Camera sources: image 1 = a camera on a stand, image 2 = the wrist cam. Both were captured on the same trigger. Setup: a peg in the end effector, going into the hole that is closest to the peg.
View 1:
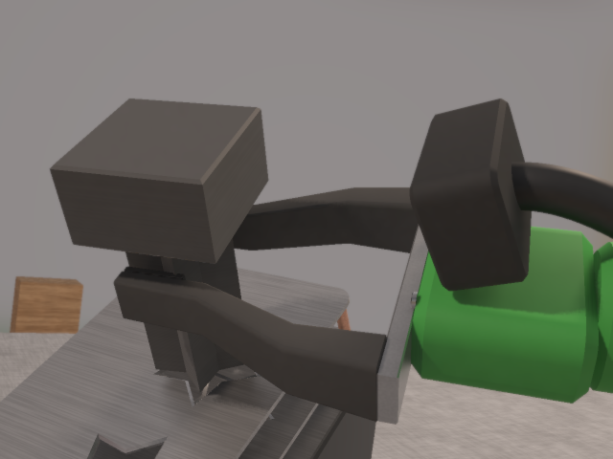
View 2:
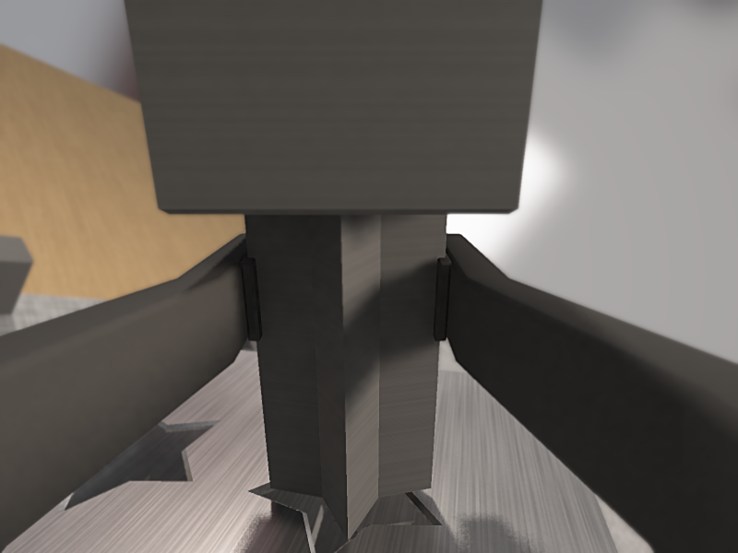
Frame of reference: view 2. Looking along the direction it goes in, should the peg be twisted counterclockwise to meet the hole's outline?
No.

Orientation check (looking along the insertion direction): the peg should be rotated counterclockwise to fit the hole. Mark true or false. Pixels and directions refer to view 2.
False

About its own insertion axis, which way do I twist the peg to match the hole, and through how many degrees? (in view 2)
Clockwise, through 13 degrees.

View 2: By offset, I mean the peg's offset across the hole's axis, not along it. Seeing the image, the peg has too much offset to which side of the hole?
The right

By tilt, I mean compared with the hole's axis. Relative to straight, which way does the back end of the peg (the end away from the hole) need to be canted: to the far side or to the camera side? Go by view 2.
Far side

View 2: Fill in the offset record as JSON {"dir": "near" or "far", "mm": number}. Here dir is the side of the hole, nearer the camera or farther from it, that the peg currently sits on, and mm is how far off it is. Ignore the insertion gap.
{"dir": "far", "mm": 3}

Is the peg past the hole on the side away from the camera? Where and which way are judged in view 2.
Yes
